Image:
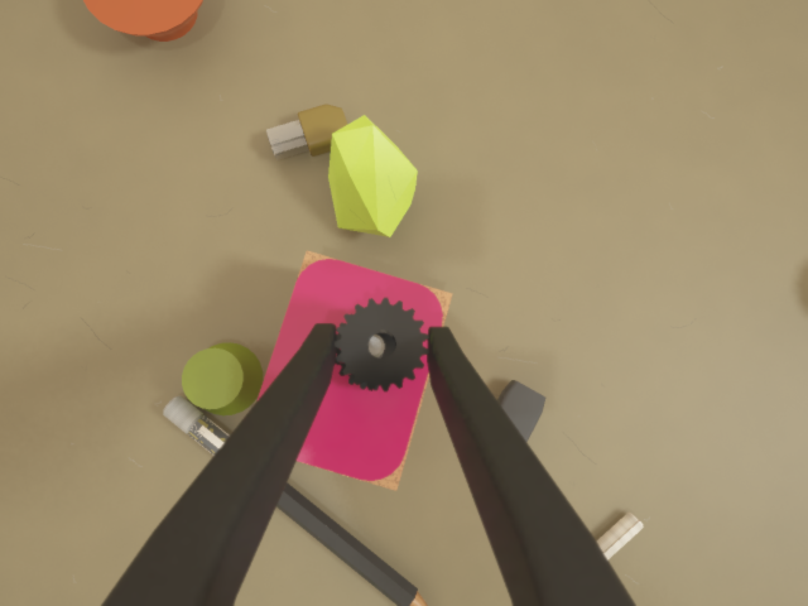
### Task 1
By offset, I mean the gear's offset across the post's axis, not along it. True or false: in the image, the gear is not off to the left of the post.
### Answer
True
